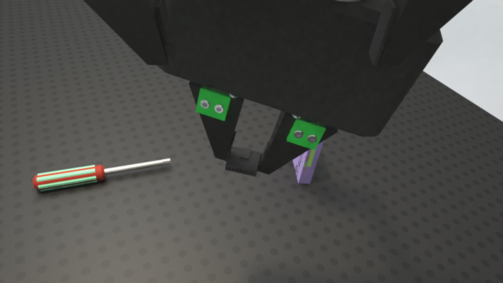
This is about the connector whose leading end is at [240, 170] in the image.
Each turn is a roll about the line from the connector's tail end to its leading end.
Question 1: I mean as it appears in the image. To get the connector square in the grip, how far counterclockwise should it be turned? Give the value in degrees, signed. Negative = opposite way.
-9
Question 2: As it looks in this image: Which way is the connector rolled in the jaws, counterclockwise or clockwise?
counterclockwise
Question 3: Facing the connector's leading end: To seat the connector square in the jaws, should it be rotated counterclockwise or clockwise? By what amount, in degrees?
9 degrees clockwise
